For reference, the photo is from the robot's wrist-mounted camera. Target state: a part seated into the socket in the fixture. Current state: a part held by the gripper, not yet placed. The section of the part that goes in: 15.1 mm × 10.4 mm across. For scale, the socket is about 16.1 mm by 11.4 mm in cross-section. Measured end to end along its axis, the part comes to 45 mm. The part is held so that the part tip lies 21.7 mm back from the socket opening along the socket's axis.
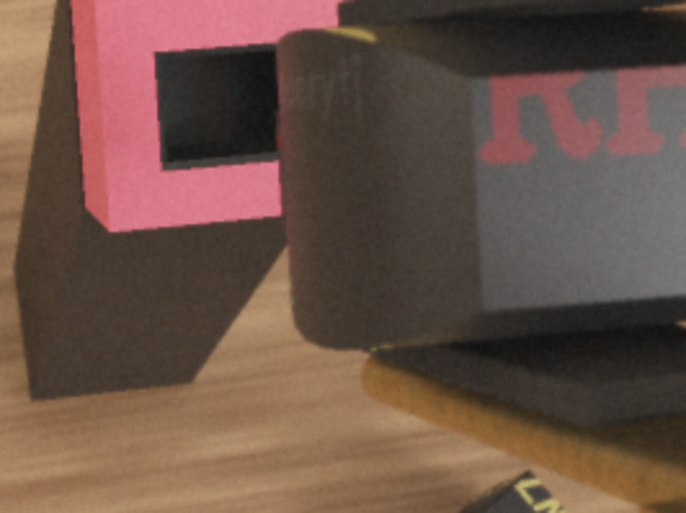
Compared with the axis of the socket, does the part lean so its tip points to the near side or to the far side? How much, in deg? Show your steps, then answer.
Tip at [342, 162]
30 mm back along its center line: [493, 175]
If it were straight, that would be at [496, 217]
The difference has a component of 15.8 px to the near side
At about 13.27 px/mm, that's 15.8 / 13.27 = 1.2 mm
Its tail end leans asin(1.2 / 30) = 2° that way, so its tip points to the far side
Answer: Far side, 2 degrees
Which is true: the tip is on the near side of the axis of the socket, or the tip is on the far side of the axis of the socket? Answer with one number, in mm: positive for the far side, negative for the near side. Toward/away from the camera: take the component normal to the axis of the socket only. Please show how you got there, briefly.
Tip at [342, 162], socket at [237, 105]
Gap along the axis ≈ 21.7 mm
Pushed straight in, it lands at [271, 136]
Its miss has a component of 42.2 px to the far side
Scale that way ≈ 8.79 px/mm
Offset = 42.2 / 8.79 = 4.8 mm
Answer: 4.8
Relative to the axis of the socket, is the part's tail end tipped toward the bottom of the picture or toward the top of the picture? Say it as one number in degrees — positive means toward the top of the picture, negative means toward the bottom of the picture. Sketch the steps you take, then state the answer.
Tip at [342, 162]
30 mm back along its center line: [493, 175]
If it were straight, that would be at [496, 217]
The difference has a component of 39.2 px toward the top of the picture
At about 14.23 px/mm, that's 39.2 / 14.23 = 2.8 mm
Its tail end leans asin(2.8 / 30) = 5° that way, so its tip points toward the bottom of the picture
Answer: 5
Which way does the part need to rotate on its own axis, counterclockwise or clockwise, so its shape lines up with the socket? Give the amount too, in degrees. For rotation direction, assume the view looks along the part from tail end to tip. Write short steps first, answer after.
Across its tip, its midline runs from [340, 122] to [344, 201]
Matched to the socket, that would run from [339, 122] to [345, 201]
So it's rolled about 1° clockwise
Answer: Counterclockwise, 1 degree
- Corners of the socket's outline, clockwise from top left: [162, 59], [306, 47], [311, 150], [168, 163]
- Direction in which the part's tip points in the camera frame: [-0.11, -0.01, 0.99]
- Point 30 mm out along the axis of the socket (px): [335, 135]
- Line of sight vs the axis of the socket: 17 degrees
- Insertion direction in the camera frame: [-0.12, -0.11, 0.99]
